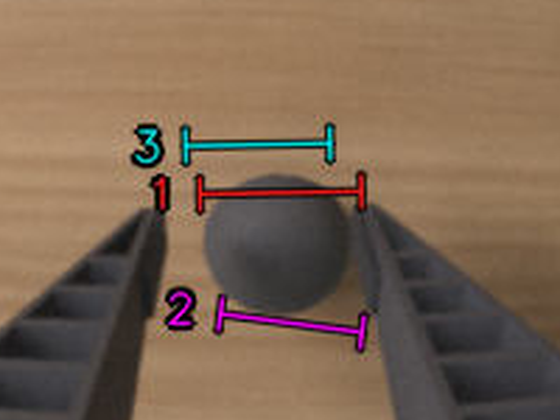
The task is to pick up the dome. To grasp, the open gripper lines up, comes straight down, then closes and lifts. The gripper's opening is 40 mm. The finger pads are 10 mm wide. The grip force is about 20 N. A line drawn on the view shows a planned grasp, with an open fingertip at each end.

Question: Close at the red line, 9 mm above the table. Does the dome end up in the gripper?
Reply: No
